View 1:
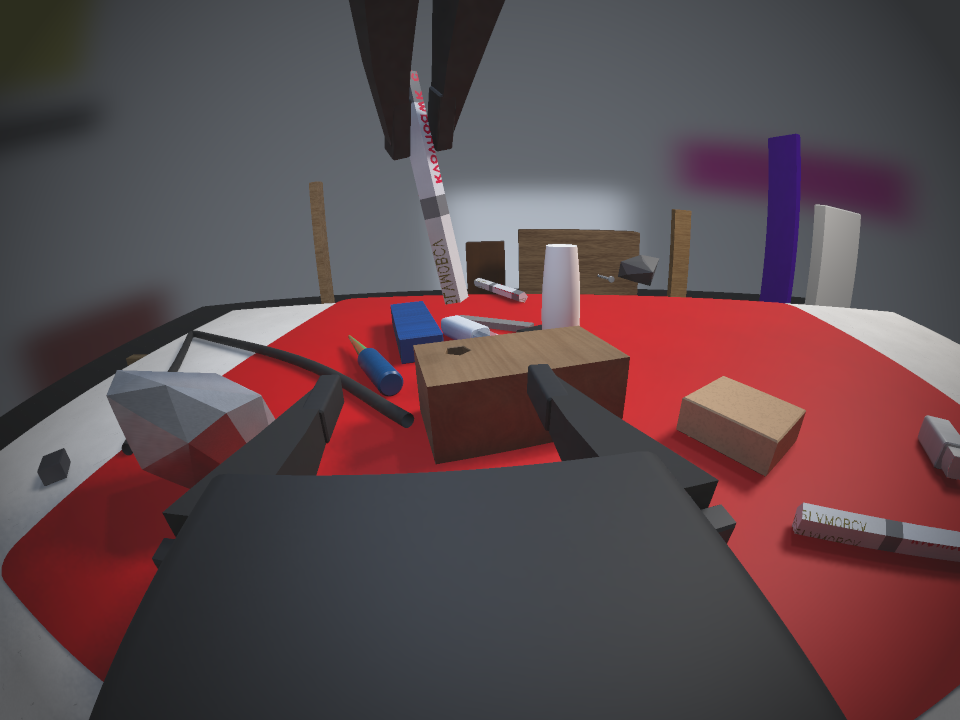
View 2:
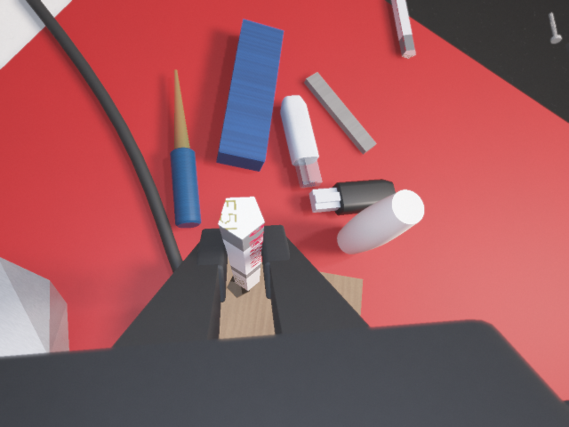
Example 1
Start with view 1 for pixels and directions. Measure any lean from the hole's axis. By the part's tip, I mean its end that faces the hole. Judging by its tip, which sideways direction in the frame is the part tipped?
Right
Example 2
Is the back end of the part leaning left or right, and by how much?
Left, 9.8°
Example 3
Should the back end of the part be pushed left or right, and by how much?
Right, 9.8°
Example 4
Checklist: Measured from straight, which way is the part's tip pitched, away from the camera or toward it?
The tip is pitched 2.8° away from the camera.
